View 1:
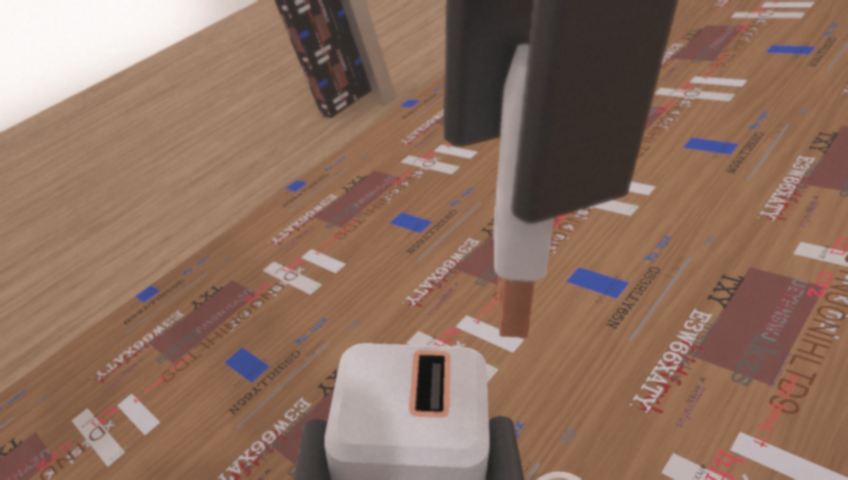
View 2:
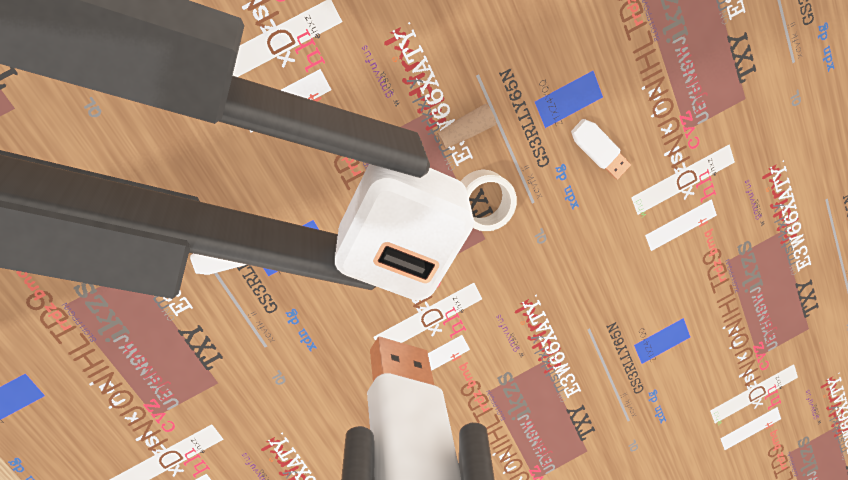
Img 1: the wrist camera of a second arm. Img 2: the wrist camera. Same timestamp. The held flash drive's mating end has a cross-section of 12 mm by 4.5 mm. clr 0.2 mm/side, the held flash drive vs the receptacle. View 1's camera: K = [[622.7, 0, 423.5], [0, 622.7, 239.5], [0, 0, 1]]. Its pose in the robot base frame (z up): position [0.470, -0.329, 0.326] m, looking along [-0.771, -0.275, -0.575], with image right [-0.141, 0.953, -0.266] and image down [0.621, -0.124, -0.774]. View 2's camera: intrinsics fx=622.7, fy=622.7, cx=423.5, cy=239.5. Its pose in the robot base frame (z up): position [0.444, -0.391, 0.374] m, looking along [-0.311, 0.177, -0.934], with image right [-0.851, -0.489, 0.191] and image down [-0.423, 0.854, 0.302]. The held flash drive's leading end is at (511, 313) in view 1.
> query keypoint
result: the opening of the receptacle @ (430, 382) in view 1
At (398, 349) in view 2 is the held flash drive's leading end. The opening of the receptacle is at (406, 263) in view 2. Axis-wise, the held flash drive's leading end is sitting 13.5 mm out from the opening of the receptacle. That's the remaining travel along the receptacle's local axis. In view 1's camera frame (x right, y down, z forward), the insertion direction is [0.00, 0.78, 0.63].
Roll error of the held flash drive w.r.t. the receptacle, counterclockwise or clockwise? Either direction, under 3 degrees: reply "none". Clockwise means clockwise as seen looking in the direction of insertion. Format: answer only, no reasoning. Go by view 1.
none
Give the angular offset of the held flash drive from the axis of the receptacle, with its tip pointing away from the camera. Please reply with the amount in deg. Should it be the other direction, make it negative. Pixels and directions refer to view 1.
-6
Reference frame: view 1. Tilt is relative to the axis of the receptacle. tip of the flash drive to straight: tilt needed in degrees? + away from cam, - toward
+6°
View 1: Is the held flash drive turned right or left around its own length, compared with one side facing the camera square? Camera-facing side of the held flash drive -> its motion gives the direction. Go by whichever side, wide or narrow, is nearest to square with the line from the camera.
right
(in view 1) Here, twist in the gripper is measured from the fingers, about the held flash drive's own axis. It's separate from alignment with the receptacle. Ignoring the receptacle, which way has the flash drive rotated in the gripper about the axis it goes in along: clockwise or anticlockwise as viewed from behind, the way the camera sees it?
clockwise
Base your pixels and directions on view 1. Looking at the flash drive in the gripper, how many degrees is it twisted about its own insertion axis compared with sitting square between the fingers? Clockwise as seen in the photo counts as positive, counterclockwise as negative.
29°
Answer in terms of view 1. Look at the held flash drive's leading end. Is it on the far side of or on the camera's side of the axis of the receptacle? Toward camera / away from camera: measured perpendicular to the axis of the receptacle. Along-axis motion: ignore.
far side
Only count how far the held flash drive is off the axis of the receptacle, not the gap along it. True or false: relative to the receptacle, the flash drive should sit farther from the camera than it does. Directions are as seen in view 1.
False
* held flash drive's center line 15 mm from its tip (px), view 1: (520, 236)
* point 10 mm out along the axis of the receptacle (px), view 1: (431, 343)
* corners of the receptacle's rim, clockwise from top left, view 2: (385, 244), (435, 264), (426, 280), (376, 261)
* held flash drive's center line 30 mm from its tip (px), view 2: (416, 468)
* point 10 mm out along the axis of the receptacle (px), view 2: (407, 289)
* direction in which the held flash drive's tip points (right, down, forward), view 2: [-0.14, -0.55, 0.82]
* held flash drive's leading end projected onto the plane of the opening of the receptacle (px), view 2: (397, 311)
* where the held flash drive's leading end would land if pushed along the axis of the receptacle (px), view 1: (505, 367)
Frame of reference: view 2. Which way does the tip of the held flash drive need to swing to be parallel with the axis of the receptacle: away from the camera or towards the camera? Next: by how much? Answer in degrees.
away, 2 degrees
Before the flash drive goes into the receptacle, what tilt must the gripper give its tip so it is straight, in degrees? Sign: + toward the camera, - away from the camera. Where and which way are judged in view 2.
-2°
